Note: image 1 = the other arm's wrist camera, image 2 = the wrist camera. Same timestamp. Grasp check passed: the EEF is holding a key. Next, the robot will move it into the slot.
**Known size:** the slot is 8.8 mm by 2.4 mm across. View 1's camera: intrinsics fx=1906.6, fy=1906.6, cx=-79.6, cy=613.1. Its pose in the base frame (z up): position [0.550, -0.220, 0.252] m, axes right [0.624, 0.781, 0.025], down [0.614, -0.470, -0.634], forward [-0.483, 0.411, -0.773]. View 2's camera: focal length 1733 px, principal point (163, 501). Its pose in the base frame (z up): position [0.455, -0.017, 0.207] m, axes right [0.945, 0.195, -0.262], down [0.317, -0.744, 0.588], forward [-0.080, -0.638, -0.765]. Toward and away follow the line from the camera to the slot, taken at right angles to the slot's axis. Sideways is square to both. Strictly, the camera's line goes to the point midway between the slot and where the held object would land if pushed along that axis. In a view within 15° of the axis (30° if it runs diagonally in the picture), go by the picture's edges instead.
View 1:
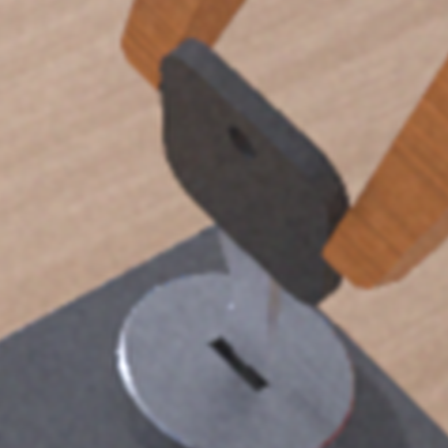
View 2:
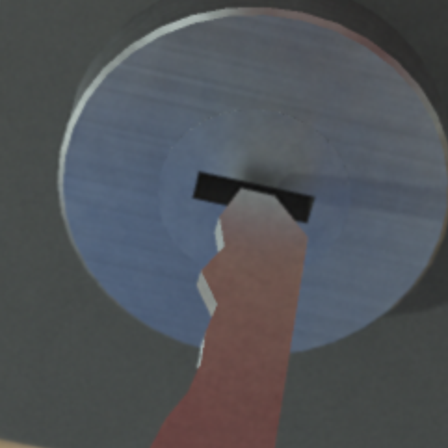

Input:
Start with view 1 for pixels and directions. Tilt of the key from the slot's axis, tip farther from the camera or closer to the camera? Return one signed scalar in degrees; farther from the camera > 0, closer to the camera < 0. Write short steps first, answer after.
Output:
Tip at (247, 353)
50 mm back along its center line: (253, 112)
If it were straight, that would be at (392, 33)
The difference has a component of 101.2 px closer to the camera
At about 6.97 px/mm, that's 101.2 / 6.97 = 14.5 mm
Its back end leans asin(14.5 / 50) = 17° that way, so its tip points farther from the camera
So: +17

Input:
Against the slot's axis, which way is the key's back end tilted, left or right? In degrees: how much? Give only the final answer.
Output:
Left, 10°

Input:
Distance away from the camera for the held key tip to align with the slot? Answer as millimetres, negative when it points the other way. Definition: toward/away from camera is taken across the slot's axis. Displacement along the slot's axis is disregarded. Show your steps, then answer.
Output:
View 1: tip at (247, 353), slot at (238, 364)
View 2: tip at (255, 200), slot at (253, 197)
Let g be the gap along the axis, d the offset away from view 1's camera, and s the offset to the right in view 1
s ≈ 0.4 mm
In view 1 it looks 1.6 mm out along the axis: 0.67 g + 0.74 d = 1.6
In view 2 it looks 0.2 mm out along the axis: 0.5 g - 0.82 d - 0.29 s = 0.2
Solving: g = 1.7 mm, d = 0.6 mm
So: -0.6
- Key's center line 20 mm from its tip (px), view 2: (214, 426)
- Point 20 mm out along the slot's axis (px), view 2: (240, 351)
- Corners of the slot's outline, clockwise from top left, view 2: (198, 170), (315, 196), (307, 223), (192, 198)
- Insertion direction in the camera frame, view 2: [0.08, -0.64, 0.77]
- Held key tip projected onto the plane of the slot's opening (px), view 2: (256, 189)
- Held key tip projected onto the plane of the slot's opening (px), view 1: (243, 362)
